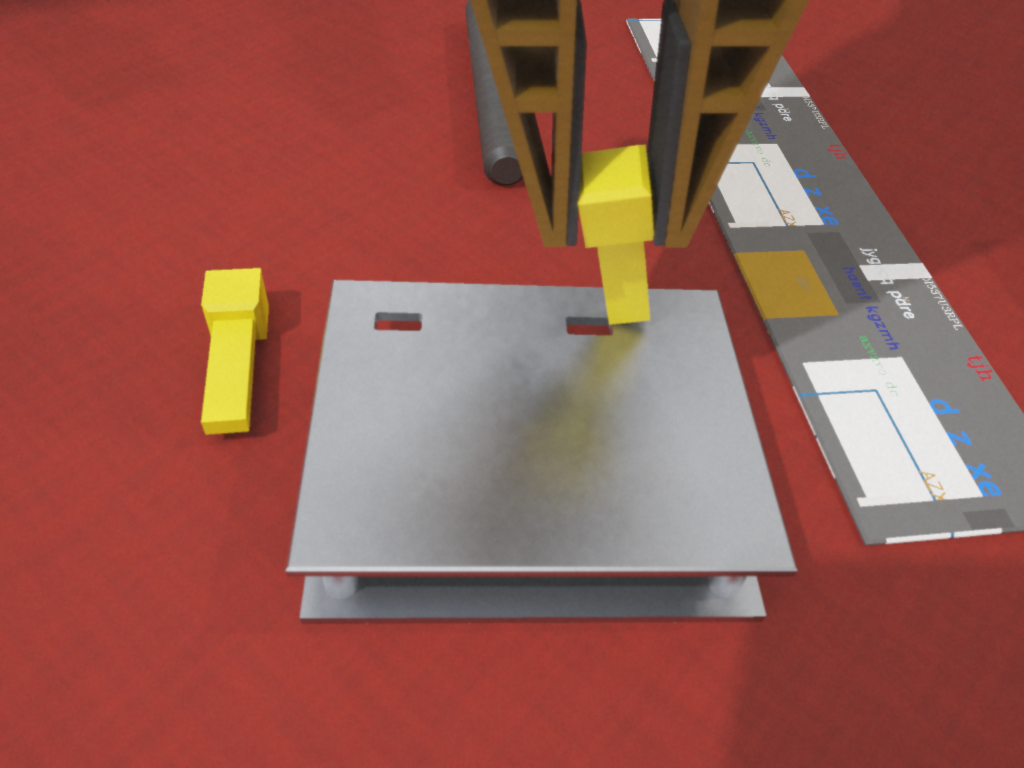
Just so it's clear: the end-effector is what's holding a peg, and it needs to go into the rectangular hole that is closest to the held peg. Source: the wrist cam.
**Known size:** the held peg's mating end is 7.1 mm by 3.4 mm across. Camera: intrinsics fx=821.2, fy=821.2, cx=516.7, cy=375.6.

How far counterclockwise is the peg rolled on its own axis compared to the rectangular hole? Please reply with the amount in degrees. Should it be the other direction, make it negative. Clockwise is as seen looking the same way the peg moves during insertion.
-3
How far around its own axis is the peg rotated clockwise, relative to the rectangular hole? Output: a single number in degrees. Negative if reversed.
+3
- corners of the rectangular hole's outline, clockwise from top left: (565, 316), (610, 317), (613, 335), (567, 334)
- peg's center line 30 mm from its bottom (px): (614, 193)
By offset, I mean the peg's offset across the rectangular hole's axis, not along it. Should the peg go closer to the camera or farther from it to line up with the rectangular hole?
Closer
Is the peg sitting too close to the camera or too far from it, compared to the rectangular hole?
Too far
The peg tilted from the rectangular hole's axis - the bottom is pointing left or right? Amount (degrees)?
right, 12 deg
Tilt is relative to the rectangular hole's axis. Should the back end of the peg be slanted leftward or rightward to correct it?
It should be slanted rightward.
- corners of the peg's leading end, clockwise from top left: (608, 308), (648, 304), (650, 320), (609, 324)
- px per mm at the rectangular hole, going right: 5.8
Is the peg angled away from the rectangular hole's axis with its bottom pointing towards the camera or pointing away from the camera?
away
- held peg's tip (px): (628, 314)
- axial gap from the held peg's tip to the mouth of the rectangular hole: 1.3 mm
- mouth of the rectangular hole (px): (589, 326)
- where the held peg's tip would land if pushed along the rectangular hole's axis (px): (627, 319)
